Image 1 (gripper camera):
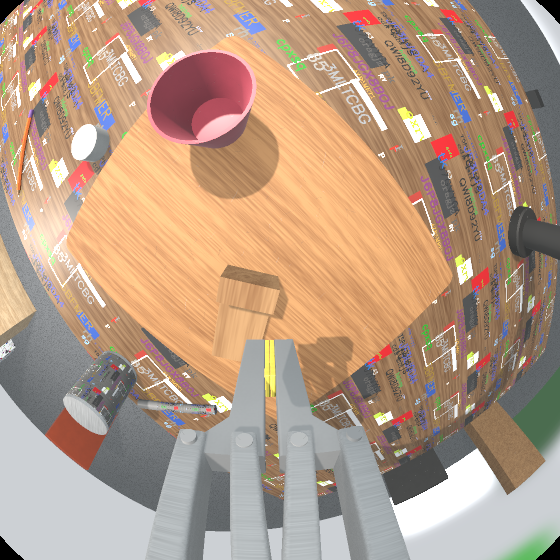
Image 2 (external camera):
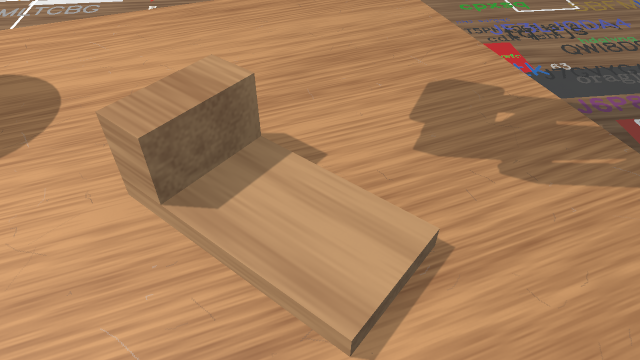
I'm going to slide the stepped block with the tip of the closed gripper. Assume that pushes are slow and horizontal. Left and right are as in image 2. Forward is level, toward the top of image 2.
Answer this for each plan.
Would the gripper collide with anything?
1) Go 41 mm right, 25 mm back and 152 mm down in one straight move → Yes.
